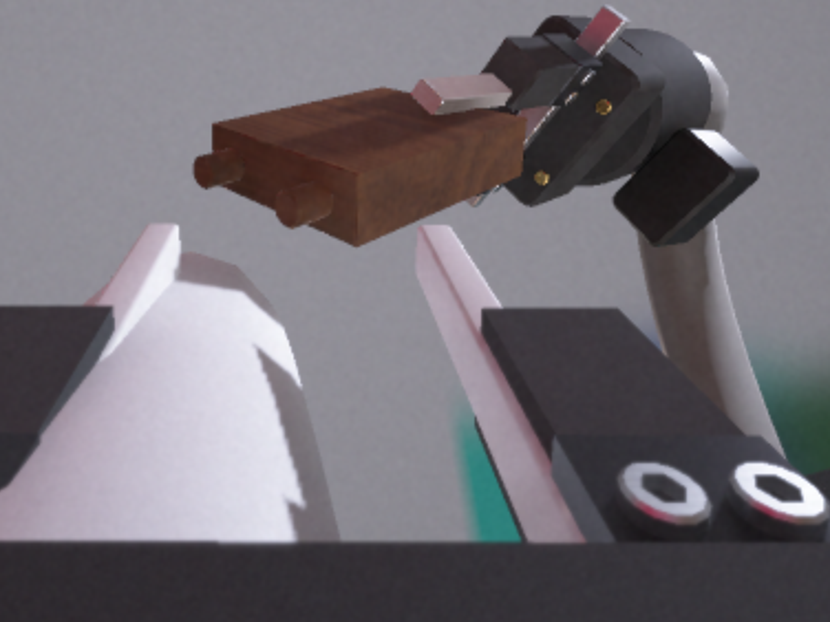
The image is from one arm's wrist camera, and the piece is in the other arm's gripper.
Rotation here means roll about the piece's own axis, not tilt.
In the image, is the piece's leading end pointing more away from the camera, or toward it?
Toward
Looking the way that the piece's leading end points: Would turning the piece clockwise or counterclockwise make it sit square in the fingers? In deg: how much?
30° counterclockwise
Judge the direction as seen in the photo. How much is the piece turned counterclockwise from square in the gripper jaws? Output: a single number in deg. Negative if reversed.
30
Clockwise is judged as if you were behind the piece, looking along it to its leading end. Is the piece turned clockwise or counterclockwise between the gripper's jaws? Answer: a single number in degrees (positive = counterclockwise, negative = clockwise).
-30
